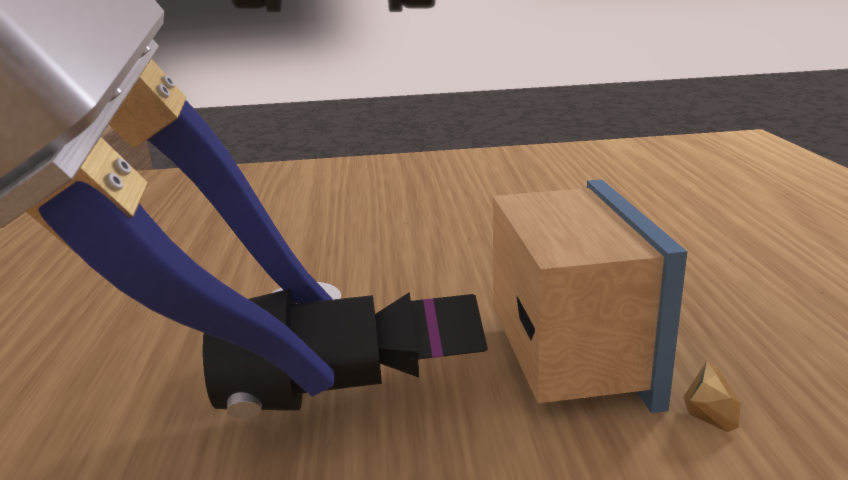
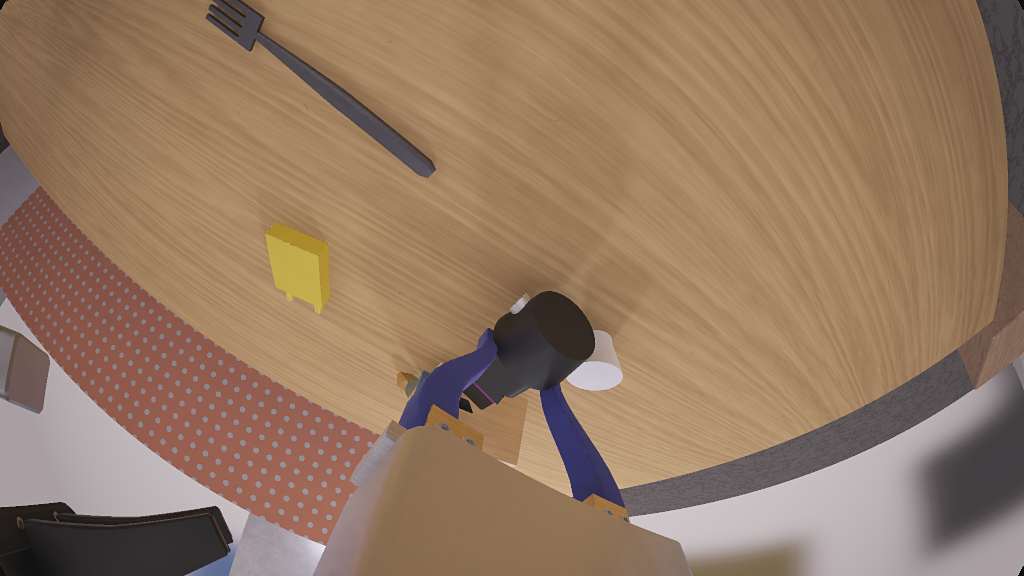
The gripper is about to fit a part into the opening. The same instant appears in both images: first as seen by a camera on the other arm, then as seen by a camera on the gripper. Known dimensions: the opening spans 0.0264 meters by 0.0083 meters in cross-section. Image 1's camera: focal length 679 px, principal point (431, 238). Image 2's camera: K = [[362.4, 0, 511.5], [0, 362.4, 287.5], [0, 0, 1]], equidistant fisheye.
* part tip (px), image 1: (481, 326)
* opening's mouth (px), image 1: (525, 320)
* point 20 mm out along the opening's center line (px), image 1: (472, 326)
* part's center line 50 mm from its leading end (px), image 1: (346, 342)
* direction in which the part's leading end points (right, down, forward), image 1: [0.99, -0.10, 0.09]
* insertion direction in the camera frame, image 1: [0.99, -0.09, 0.11]
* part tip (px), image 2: (470, 393)
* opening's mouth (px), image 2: (456, 401)
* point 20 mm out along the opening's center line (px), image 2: (469, 392)
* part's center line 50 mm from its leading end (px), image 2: (511, 364)
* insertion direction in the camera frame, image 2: [-0.51, 0.52, 0.68]
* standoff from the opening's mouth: 16.2 mm
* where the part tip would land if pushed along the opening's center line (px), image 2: (460, 400)
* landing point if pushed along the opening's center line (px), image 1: (523, 322)

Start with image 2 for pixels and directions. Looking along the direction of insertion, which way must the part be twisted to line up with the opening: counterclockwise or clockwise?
counterclockwise

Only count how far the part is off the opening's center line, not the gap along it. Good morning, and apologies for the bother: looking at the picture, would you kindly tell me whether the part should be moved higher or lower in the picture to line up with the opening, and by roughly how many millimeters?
Lower, by 1.5 mm

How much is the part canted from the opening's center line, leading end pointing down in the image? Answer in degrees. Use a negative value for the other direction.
1

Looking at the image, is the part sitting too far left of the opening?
No

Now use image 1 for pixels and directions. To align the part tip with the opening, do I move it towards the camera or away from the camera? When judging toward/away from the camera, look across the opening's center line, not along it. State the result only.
towards

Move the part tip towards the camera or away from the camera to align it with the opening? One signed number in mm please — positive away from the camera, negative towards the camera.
-2.9
